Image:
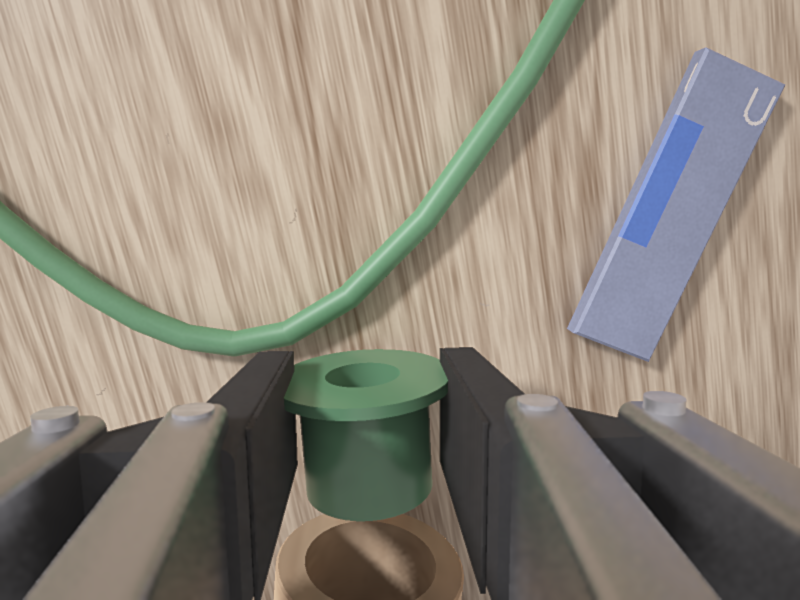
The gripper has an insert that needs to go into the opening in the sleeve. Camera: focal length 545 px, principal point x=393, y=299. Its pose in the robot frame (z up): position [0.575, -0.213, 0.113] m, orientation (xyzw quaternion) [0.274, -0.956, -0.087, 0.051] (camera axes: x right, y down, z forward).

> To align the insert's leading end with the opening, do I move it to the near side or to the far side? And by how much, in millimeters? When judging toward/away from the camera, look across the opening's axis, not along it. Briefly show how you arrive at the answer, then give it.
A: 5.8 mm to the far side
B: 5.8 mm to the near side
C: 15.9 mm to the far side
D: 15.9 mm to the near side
Leading end at x=369, y=484, opening at x=370, y=559
Gap along the axis ≈ 11.6 mm
Pushed straight in, it lands at x=364, y=539
Its miss has a component of 19.9 px to the far side
Scale that way ≈ 3.43 px/mm
Offset = 19.9 / 3.43 = 5.8 mm
Answer: B

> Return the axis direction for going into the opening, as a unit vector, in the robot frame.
[-0.46, 0.89, 0.00]

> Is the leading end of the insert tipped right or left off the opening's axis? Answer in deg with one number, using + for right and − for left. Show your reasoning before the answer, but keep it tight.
Leading end at x=369, y=484
20 mm back along its center line: x=363, y=383
If it were straight, that would be at x=378, y=383
The difference has a component of 15.3 px left
At about 5.5 px/mm, that's 15.3 / 5.5 = 2.8 mm
Its back end leans asin(2.8 / 20) = 8° that way, so its leading end points right
Answer: 8

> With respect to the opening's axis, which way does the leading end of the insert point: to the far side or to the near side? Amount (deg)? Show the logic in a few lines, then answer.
If it were straight, the insert would be seen about 60° from end-on
It's seen about 60° from end-on
Its back end leans 60 - 60 = 0°
Answer: 0°

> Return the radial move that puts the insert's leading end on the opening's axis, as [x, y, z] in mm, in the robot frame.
[-1.0, -0.5, 5.9]

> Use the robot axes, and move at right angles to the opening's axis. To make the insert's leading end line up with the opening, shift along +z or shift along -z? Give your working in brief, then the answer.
Move right ≈ 1.5 mm, along [-0.89, -0.46, 0.06]
Move to the far side ≈ -5.8 mm, along [-0.05, -0.03, -1.00]
z: 1.5 × 0.06 + -5.8 × -1.0 = 5.9 mm
Answer: +z

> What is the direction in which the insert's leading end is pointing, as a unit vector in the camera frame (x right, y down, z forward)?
[0.05, 0.98, 0.19]

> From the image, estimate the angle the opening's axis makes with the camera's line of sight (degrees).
53°
